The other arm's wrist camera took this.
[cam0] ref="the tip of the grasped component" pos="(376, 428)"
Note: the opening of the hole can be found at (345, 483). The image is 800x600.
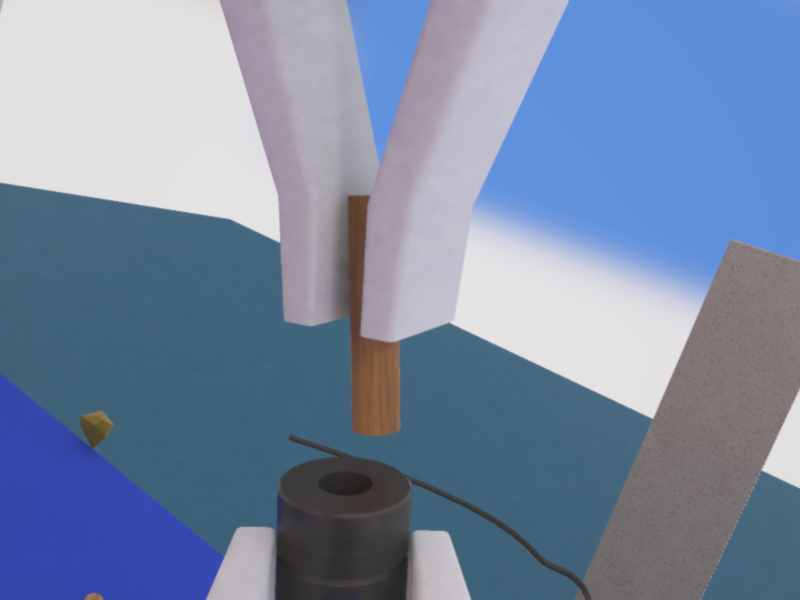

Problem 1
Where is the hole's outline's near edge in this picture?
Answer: (344, 495)
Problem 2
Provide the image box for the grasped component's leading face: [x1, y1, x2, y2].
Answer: [352, 420, 400, 436]
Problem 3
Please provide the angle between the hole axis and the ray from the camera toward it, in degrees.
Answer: 64.7
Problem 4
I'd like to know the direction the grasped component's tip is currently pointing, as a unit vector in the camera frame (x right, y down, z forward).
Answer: [0.01, 0.99, 0.15]
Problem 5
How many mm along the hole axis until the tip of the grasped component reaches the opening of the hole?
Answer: 4 mm
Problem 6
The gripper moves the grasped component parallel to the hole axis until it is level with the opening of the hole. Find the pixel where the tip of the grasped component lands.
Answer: (375, 452)
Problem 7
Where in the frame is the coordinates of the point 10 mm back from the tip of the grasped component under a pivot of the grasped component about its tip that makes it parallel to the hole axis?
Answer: (379, 369)
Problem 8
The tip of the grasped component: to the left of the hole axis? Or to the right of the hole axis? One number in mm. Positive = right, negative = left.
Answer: 4
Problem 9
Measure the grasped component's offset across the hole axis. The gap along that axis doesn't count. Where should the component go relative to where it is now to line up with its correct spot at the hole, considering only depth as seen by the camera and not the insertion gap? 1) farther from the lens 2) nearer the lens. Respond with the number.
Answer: 2
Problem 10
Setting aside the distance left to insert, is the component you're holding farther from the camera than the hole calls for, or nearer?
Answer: Farther
